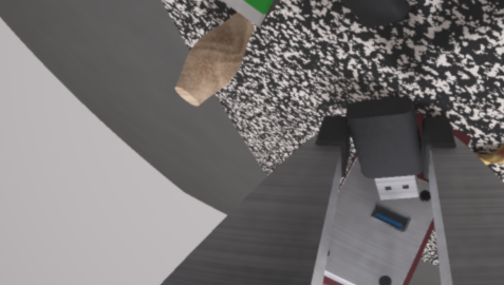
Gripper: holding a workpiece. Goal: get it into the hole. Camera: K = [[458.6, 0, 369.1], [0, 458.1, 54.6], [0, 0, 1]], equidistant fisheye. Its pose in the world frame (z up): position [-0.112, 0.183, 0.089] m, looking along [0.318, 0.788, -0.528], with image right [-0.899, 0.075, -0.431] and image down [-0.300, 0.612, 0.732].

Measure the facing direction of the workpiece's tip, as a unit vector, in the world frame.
[-0.24, 0.94, 0.22]
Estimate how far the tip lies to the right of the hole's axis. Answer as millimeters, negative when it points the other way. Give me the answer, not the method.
+0.5
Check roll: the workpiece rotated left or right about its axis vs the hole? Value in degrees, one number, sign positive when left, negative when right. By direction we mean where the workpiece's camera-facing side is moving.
-23
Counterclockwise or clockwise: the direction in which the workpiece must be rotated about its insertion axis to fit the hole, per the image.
clockwise
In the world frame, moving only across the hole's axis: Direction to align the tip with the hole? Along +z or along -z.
+z
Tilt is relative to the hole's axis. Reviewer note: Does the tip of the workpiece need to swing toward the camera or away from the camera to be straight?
The tip needs to swing 16° away from the camera.
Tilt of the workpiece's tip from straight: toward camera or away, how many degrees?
Toward, 16°
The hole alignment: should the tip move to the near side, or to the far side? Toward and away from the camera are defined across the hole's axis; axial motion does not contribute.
near side
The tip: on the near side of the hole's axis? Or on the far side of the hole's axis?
far side
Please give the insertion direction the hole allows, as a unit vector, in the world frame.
[0.13, 0.99, 0.00]
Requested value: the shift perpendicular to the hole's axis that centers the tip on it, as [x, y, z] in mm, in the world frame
[0.0, 0.0, 4.3]
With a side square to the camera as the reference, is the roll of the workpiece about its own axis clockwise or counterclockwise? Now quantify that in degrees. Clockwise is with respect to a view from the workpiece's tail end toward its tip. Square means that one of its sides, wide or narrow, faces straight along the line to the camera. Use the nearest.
12° clockwise
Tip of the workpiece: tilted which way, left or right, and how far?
20° to the right
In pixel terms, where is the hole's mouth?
[389, 217]
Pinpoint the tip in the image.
[399, 193]
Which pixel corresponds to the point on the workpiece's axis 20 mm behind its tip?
[389, 149]
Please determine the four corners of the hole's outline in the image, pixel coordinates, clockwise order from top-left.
[376, 203], [409, 218], [403, 230], [370, 215]
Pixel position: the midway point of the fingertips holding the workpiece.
[386, 133]
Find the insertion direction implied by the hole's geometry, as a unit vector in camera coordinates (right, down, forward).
[-0.04, 0.57, 0.82]
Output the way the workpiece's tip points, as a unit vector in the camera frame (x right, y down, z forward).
[0.19, 0.81, 0.55]
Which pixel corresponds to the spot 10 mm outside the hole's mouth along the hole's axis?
[392, 209]
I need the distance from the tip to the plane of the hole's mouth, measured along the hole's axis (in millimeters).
15.2
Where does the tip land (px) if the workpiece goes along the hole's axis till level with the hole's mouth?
[395, 206]
